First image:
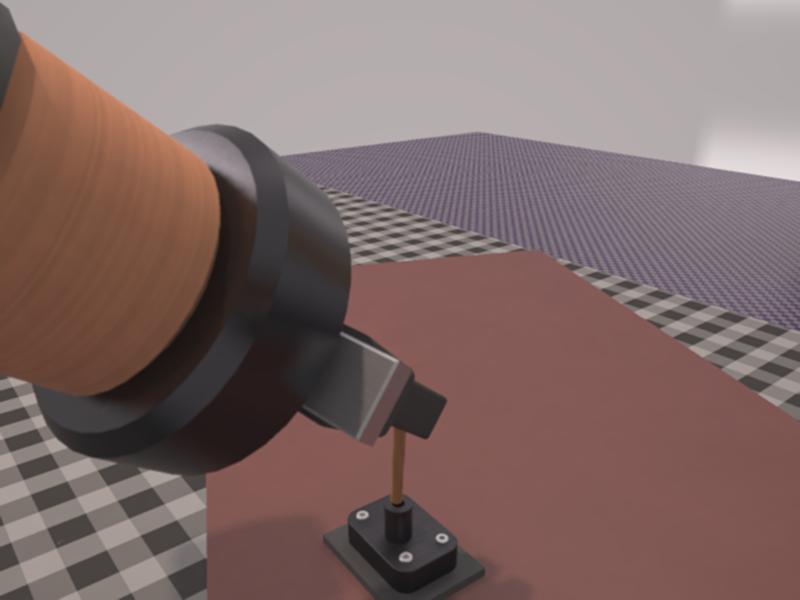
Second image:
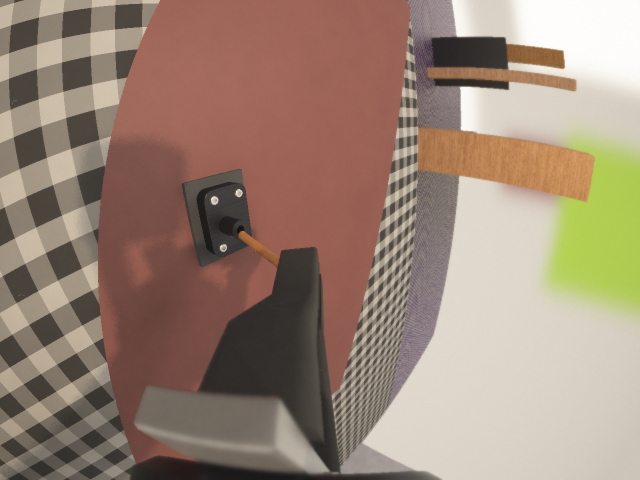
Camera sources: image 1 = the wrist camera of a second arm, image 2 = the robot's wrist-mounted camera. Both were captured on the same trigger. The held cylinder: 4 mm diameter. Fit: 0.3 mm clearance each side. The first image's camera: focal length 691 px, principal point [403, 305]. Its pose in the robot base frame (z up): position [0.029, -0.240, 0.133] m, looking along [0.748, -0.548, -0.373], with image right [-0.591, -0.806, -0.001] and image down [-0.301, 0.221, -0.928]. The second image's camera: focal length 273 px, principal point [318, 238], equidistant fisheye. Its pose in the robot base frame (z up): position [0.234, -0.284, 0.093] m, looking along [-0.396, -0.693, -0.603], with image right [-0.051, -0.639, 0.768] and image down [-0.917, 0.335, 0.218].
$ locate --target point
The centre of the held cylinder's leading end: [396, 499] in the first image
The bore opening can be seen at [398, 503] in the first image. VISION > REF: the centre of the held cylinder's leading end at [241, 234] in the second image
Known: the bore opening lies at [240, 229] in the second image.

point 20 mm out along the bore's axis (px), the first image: [398, 453]
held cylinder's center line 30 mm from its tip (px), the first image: [399, 434]
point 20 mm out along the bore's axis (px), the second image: [265, 238]
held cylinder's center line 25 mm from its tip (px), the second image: [272, 258]
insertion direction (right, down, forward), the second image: [-0.77, -0.22, 0.60]
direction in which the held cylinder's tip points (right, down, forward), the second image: [-0.71, -0.41, 0.57]
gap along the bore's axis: 3 mm
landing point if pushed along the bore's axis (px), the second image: [238, 233]
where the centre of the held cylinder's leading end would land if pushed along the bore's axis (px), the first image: [396, 507]
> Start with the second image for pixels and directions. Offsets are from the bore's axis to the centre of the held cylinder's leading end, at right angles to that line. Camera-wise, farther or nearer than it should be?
Nearer
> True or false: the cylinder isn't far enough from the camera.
True
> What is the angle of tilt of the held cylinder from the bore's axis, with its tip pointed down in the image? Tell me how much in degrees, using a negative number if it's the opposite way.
-12
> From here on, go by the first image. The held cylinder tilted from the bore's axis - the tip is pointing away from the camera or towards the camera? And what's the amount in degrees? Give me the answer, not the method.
away, 12°
